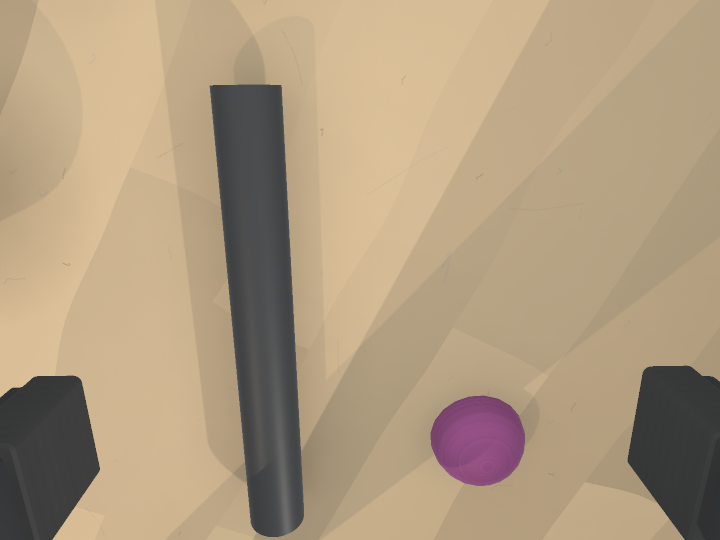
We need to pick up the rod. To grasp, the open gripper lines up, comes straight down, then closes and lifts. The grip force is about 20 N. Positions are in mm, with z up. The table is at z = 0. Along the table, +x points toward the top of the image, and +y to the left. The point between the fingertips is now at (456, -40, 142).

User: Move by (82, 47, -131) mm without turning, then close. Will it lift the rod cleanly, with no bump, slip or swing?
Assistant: No

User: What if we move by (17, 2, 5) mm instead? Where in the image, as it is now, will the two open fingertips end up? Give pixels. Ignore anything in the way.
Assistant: (51, 359) and (652, 350)

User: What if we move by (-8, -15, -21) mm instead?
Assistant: (203, 400) and (646, 393)

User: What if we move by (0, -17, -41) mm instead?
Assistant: (230, 332) and (620, 326)

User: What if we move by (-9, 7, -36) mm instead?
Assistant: (137, 372) and (534, 365)

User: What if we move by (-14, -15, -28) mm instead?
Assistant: (213, 404) and (626, 398)

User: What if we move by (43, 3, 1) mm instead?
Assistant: (28, 208) and (659, 198)
